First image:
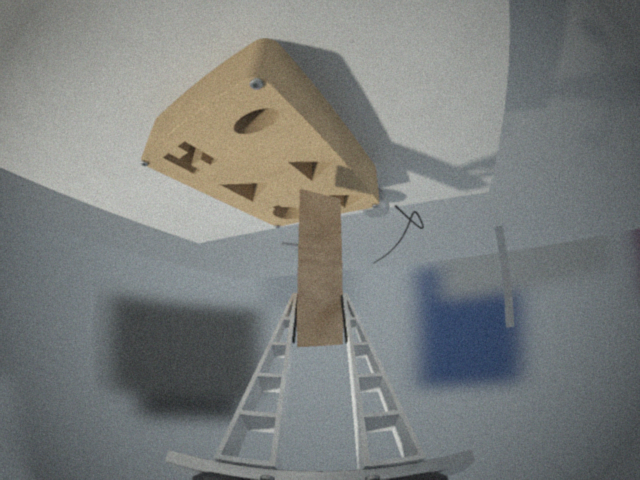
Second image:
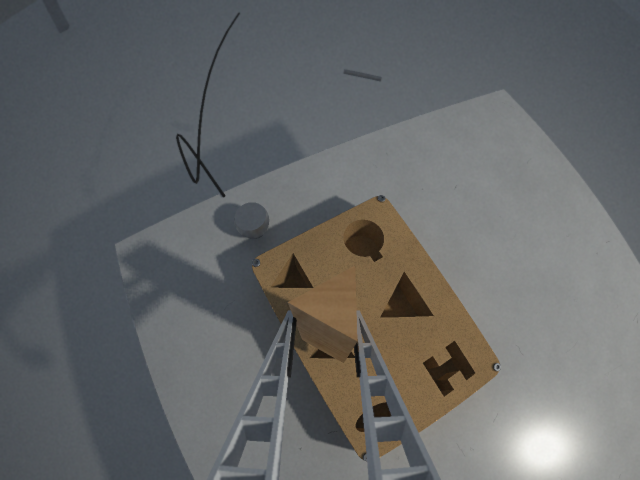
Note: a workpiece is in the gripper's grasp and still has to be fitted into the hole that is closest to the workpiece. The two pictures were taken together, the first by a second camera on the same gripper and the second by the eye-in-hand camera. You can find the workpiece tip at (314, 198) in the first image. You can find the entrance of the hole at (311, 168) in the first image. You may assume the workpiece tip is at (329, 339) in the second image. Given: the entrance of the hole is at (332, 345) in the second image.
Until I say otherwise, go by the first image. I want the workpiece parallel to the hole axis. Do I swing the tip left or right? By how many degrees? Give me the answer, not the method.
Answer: 0°
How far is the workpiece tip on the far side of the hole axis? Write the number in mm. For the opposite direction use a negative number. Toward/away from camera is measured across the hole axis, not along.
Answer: 0.4
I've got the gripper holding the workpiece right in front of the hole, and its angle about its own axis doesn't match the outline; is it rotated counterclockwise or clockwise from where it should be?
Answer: It's rotated 30° clockwise from where it should be.
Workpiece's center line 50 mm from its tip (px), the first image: (314, 267)
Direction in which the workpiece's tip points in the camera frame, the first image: [0.00, -0.96, 0.28]
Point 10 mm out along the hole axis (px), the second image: (332, 343)
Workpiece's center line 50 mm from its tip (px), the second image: (331, 326)
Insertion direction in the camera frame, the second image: [0.00, 0.42, 0.91]
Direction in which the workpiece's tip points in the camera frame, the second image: [0.00, 0.42, 0.91]
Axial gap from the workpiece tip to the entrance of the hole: 25.5 mm
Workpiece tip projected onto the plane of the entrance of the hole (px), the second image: (329, 344)
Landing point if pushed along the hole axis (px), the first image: (314, 169)
